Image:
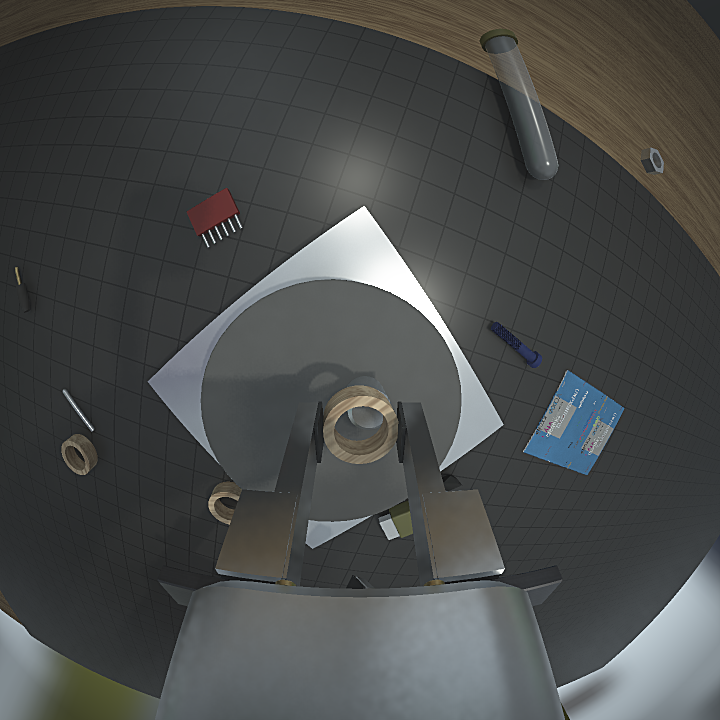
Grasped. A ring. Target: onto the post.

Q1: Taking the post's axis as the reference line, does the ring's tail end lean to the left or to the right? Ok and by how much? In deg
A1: 0°
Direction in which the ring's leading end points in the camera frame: [-0.11, -0.24, 0.96]
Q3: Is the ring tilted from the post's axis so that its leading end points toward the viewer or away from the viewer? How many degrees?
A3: 0°
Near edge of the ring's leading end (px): (348, 386)
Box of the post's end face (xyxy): [351, 394, 388, 428]
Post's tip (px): (370, 411)
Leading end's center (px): (358, 418)
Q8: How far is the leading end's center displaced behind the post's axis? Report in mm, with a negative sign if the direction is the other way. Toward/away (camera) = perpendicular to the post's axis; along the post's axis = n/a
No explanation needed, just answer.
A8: -2.9
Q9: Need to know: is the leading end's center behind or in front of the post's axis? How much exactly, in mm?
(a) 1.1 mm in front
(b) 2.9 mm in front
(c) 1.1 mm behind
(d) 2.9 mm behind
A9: b
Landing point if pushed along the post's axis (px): (356, 410)
